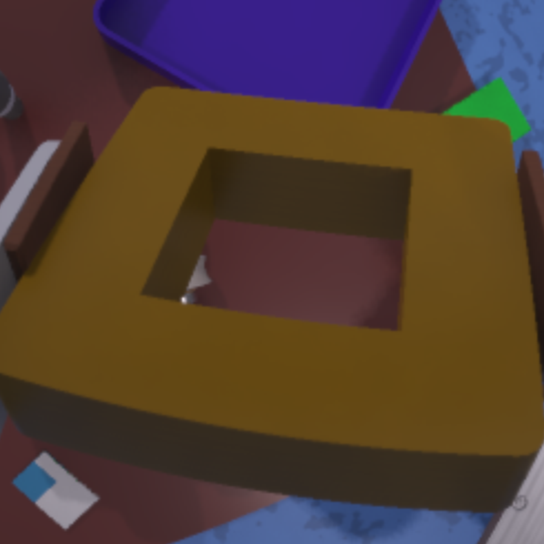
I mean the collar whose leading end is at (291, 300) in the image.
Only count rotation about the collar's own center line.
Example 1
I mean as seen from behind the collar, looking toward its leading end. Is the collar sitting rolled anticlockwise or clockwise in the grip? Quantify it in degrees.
clockwise, 4.7 degrees
